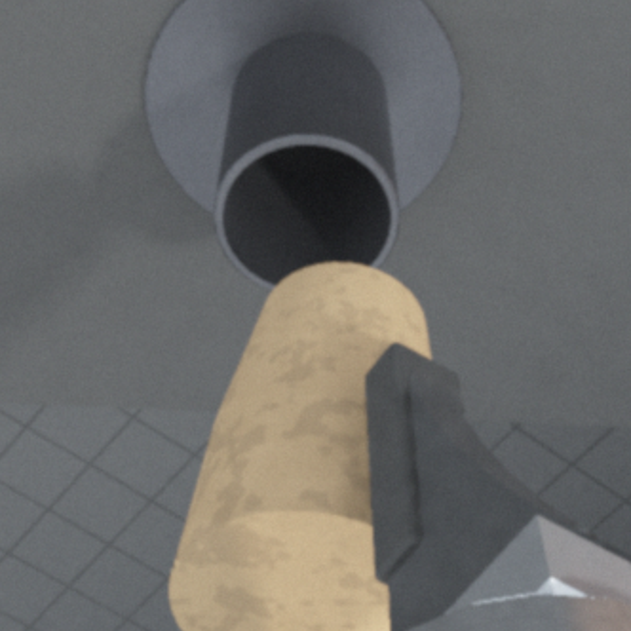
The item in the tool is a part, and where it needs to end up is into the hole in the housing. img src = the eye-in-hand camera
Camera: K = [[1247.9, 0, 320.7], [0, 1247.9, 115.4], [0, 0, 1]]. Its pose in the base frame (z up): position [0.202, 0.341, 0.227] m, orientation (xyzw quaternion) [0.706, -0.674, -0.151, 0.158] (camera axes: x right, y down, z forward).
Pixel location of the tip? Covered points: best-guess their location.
(343,327)

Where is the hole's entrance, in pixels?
(306,219)

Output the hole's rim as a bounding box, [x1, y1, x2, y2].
[222, 144, 391, 290]

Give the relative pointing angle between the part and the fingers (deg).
9

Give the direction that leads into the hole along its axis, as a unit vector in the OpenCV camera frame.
[0.00, -0.43, 0.90]

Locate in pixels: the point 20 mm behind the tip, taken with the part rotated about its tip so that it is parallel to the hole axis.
(346,429)

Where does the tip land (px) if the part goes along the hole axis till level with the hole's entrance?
(339,171)

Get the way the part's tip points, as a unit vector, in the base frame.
[0.12, -0.09, -0.99]

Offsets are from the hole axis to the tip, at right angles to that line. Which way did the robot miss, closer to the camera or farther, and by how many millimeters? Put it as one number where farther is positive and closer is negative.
-8.8 mm

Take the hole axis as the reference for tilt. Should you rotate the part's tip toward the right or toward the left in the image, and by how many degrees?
Toward the left, 6°

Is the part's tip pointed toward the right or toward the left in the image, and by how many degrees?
Toward the right, 6°

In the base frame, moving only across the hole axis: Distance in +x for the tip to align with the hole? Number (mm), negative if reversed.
-9.0

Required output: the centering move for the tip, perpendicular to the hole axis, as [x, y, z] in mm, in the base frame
[-9.0, 4.8, 0.0]

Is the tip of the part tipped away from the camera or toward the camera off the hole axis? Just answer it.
toward

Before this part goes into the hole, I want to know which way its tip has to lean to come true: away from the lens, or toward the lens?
Away from the lens

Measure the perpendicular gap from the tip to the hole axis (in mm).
10.2
